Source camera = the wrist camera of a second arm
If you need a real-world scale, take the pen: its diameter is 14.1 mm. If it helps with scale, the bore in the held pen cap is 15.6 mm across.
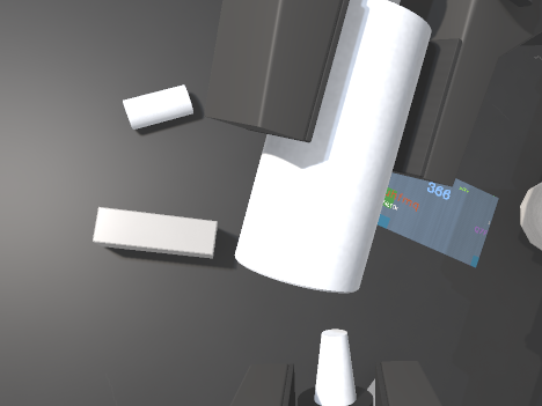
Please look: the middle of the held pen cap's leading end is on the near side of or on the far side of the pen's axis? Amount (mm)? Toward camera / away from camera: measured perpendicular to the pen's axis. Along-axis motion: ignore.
11 mm to the near side
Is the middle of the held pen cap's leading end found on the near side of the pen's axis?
yes
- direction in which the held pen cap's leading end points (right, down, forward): [-0.27, 0.96, 0.06]
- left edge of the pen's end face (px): x=321, y=333
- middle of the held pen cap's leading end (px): x=297, y=272
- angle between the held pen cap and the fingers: 0.0°
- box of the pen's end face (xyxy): [321, 329, 347, 336]
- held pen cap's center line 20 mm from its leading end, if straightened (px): x=294, y=133
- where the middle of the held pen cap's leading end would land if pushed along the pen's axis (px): x=298, y=355
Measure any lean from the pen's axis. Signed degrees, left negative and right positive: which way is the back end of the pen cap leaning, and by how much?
+16.2°
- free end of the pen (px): x=334, y=332
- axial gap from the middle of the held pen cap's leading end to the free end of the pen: 12 mm
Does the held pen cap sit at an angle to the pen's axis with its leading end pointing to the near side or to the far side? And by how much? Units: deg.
0.2° to the near side
